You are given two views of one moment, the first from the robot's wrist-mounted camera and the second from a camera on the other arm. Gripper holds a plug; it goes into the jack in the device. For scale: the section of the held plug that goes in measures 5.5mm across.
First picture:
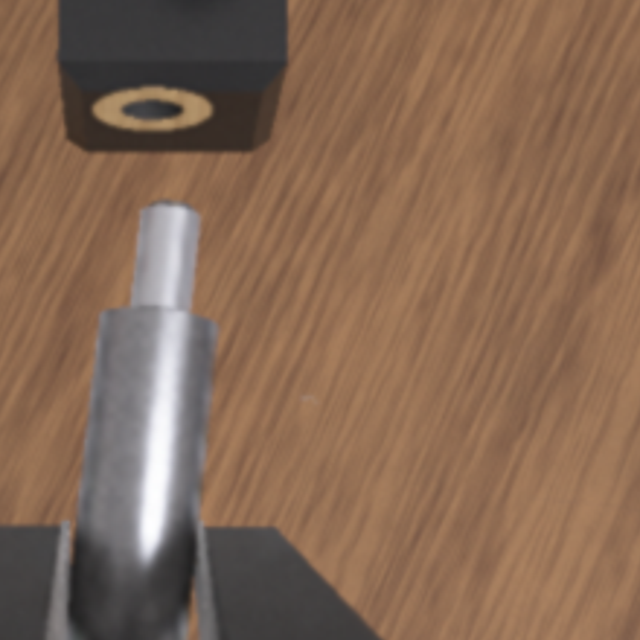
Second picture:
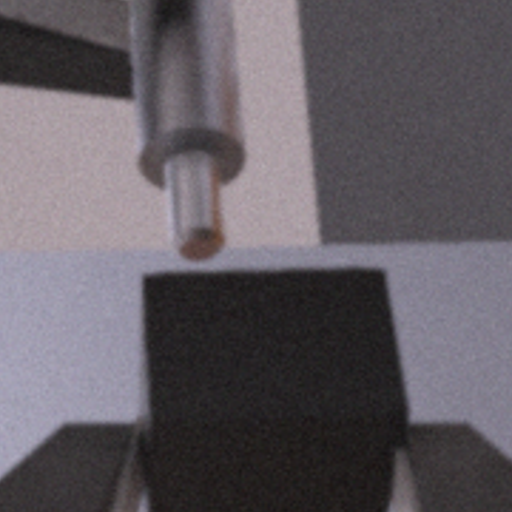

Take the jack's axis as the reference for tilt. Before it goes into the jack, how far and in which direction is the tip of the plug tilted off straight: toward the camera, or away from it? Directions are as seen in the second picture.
6° away from the camera
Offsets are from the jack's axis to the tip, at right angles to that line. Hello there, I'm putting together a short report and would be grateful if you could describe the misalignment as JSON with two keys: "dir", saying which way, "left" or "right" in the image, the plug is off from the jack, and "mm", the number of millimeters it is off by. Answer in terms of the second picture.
{"dir": "left", "mm": 1.0}
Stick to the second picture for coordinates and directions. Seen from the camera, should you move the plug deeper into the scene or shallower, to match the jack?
Shallower
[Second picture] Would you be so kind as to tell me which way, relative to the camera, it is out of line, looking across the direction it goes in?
Away from the camera
